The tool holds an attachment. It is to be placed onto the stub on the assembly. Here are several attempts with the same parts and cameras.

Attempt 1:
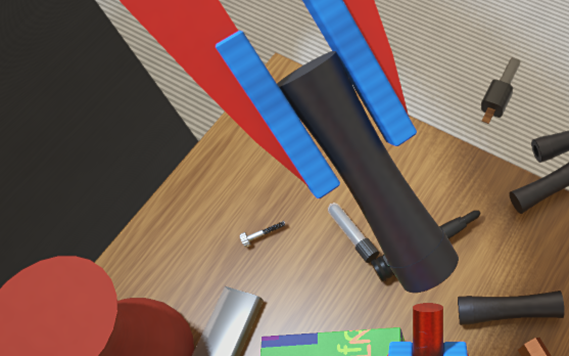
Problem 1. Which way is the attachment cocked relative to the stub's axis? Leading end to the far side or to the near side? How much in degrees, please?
Far side, 19°
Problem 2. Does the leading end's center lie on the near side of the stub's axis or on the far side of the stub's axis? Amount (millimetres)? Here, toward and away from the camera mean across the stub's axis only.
Near side, 1.3 mm

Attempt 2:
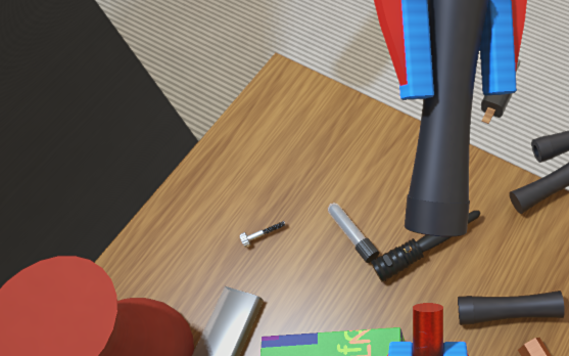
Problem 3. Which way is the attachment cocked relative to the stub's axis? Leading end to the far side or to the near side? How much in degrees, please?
Far side, 1°
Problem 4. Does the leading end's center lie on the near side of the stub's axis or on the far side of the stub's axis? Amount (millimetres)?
Far side, 1.2 mm

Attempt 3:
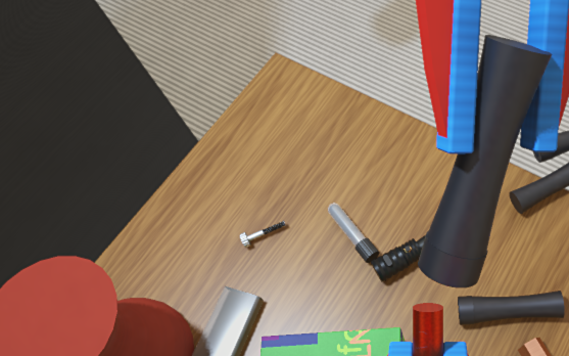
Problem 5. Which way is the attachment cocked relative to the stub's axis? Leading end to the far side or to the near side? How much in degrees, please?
Far side, 14°
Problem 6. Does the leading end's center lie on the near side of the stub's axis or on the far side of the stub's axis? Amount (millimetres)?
Near side, 0.1 mm

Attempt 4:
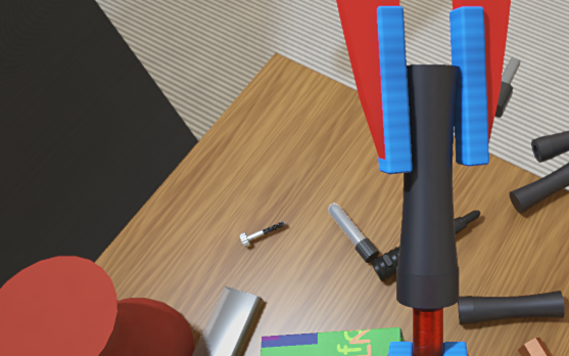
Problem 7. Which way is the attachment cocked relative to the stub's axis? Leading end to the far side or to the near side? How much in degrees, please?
0°
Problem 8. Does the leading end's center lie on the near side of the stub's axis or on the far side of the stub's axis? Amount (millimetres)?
0.0 mm

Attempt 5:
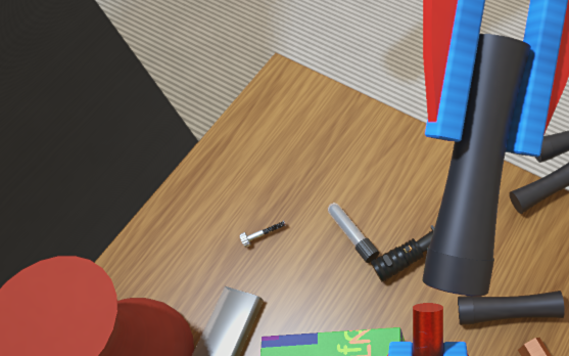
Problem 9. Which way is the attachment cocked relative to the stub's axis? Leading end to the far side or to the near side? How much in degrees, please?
Near side, 4°
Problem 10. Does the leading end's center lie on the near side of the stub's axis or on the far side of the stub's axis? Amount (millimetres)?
Near side, 10.6 mm
